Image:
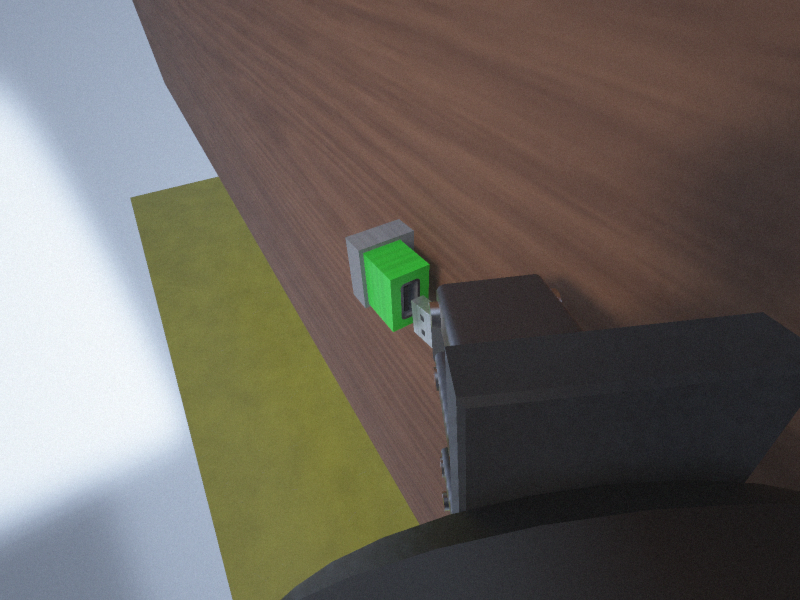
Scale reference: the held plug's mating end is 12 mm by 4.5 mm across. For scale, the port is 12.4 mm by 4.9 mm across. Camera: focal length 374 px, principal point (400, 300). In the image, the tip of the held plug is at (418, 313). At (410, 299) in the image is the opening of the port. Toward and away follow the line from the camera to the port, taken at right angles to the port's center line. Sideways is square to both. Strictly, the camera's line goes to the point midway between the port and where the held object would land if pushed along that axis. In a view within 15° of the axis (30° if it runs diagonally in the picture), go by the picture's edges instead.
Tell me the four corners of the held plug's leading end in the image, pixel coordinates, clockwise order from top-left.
(410, 299), (423, 294), (425, 326), (413, 331)
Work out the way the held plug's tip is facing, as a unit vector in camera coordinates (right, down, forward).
[-0.51, -0.43, 0.74]
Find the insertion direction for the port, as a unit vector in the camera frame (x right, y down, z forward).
[-0.53, -0.55, 0.64]
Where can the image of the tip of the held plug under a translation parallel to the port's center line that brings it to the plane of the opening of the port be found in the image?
(413, 308)
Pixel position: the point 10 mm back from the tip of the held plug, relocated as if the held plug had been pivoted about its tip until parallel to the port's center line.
(438, 333)
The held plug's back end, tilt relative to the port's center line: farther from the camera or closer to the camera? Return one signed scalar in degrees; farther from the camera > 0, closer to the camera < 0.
-8
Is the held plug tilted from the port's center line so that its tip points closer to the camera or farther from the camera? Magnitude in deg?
8 degrees farther
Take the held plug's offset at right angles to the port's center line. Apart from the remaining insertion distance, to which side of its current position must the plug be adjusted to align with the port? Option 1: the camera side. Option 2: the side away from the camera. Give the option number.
1
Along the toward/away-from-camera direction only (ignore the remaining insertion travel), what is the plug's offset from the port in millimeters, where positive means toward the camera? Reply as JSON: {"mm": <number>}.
{"mm": -4}
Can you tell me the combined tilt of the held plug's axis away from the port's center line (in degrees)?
9
